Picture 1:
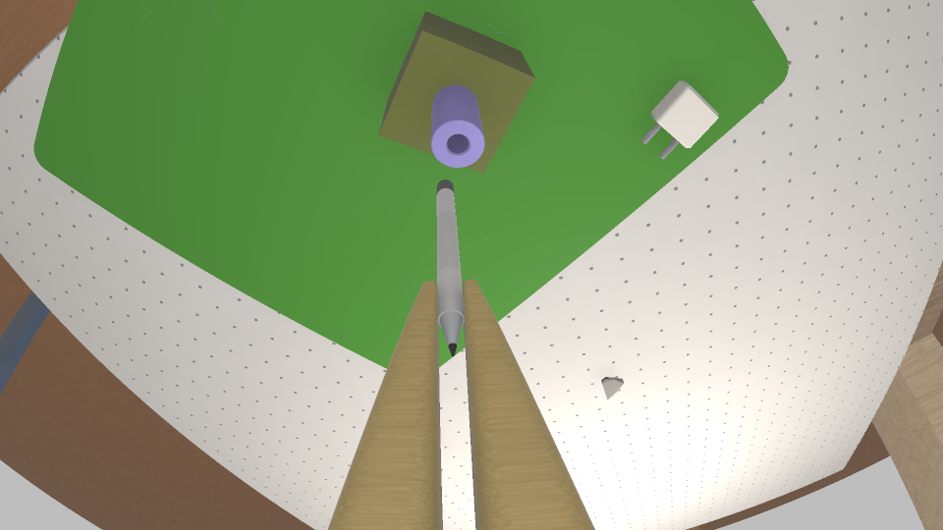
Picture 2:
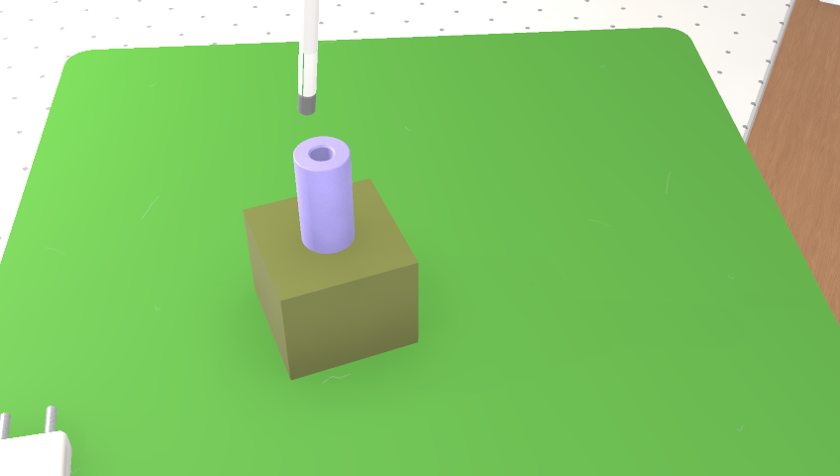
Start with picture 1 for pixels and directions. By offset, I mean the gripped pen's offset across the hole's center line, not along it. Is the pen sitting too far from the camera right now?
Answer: Yes
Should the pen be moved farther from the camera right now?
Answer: No
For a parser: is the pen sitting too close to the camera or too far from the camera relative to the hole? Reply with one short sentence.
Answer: It is too far from the camera.
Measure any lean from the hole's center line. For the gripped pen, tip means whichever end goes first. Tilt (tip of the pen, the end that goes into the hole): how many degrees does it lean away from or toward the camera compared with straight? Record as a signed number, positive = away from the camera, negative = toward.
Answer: 8°
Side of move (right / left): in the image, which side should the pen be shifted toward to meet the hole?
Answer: Right
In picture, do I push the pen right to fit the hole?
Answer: Yes
